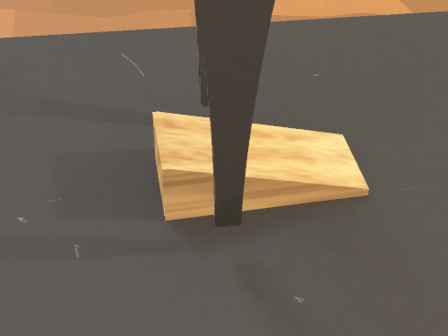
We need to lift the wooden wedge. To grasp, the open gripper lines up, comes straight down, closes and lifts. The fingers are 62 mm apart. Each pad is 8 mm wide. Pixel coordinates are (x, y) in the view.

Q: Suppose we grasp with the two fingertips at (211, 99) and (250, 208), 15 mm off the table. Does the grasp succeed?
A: Yes.
